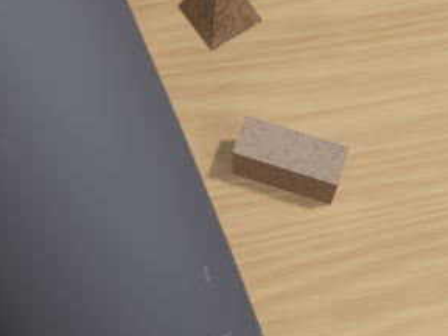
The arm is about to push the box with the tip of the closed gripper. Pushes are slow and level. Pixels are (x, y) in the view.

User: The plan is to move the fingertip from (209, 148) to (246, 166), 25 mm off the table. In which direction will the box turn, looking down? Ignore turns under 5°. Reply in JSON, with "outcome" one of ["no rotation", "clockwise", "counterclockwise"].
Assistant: {"outcome": "counterclockwise"}
